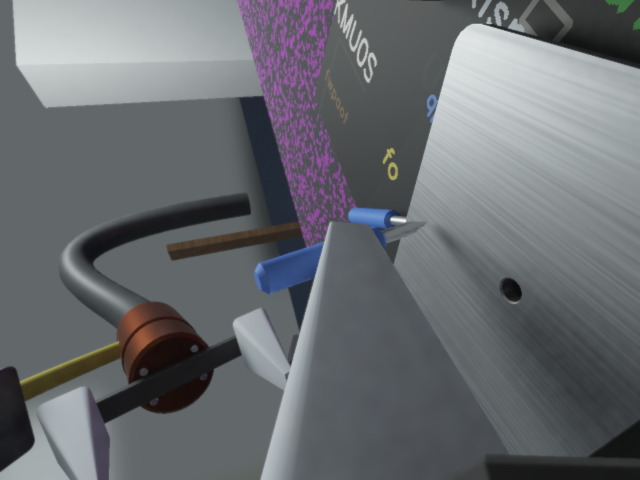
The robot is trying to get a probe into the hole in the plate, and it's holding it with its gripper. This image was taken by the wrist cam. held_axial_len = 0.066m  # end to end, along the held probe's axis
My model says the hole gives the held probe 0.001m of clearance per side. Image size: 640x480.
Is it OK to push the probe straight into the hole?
No. Swing the probe's back end 7 degrees toward the top of the picture and 3 degrees to the far side, pivoting on its leading end. Shift the probe 27.7 mm toward the bottom of the picture and 27.5 mm to the near side. Then push it straight in.
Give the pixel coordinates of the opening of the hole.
x=510, y=290
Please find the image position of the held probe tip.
x=426, y=222
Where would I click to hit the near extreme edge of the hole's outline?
x=519, y=289
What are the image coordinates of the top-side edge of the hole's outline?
x=506, y=279
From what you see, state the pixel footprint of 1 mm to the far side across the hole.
2.7
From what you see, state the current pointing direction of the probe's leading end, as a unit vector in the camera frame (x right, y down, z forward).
[0.88, -0.29, 0.37]
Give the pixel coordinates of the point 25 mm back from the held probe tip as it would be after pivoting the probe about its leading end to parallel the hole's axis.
x=366, y=234
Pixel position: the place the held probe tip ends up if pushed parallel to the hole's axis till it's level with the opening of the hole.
x=430, y=221
